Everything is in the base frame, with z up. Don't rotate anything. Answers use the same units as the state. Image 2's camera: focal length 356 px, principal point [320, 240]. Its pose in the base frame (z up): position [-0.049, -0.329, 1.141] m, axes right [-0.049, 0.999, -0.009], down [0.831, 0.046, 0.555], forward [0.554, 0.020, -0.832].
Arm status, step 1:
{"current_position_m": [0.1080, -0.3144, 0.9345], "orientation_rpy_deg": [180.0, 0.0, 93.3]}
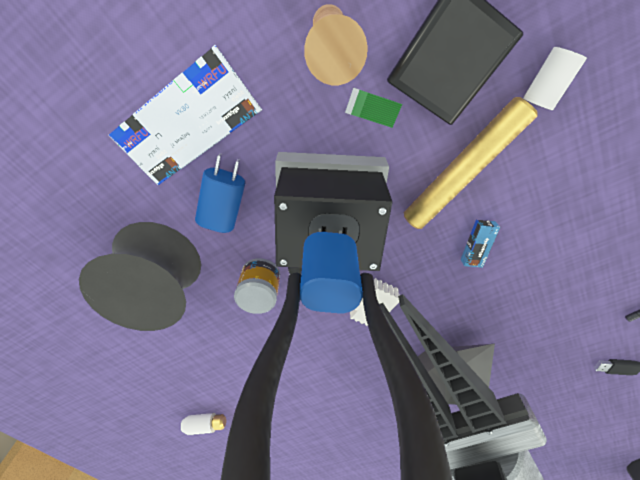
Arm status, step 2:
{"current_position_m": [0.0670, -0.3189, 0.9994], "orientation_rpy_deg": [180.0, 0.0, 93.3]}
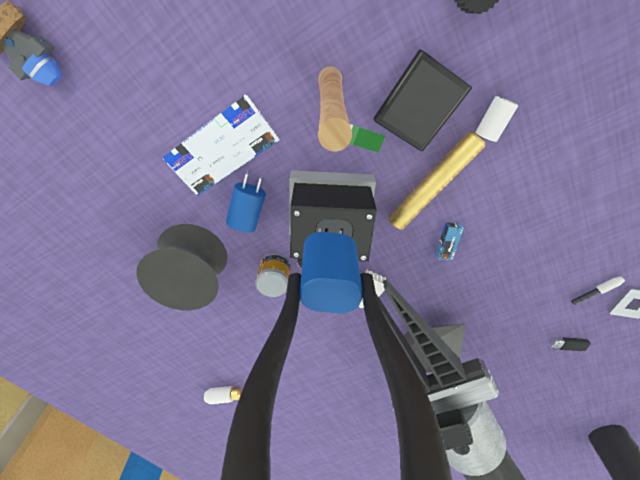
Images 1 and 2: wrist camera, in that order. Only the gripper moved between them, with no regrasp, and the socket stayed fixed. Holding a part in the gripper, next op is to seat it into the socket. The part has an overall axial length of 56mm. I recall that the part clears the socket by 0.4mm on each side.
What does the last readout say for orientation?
[180.0, 0.0, 93.3]
